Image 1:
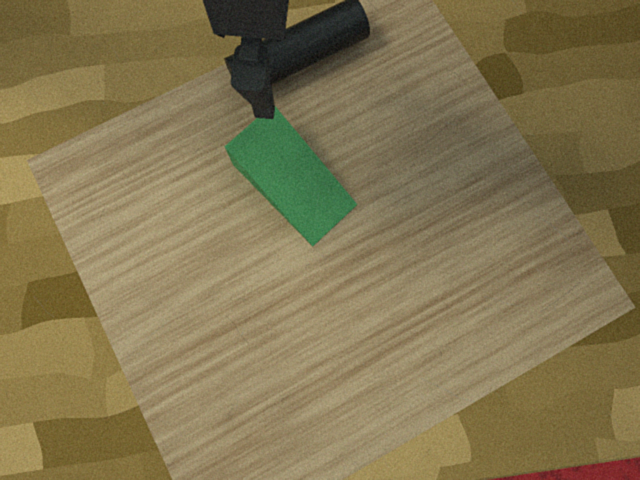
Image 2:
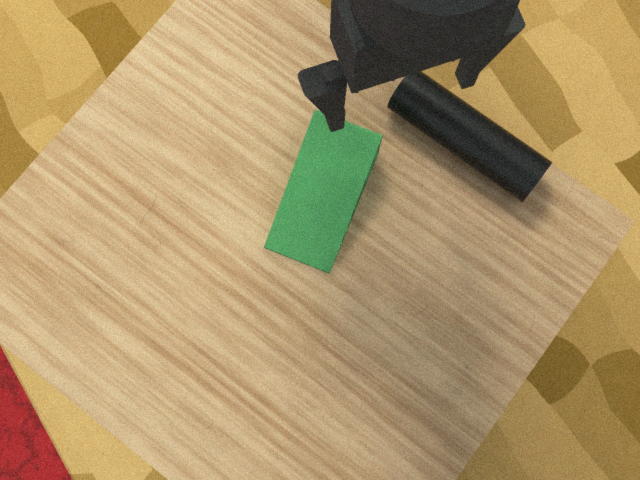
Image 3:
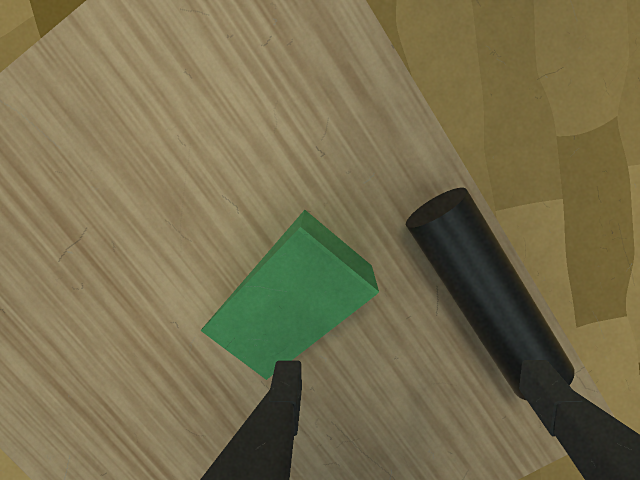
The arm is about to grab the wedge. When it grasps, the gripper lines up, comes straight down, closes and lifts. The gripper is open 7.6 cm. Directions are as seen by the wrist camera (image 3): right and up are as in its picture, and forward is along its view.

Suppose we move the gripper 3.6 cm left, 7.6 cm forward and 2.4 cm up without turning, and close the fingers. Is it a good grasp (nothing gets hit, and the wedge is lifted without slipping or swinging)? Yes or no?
No

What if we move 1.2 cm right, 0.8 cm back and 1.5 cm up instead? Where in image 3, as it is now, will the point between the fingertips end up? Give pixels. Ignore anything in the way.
(451, 336)

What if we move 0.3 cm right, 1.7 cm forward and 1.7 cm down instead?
(410, 405)

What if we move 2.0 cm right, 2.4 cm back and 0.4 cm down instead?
(491, 411)

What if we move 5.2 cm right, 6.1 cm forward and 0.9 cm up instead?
(494, 319)

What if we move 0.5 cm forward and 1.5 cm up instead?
(407, 330)

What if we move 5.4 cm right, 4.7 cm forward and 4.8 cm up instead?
(510, 237)

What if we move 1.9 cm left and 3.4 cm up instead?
(355, 277)

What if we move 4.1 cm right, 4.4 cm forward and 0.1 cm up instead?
(484, 345)
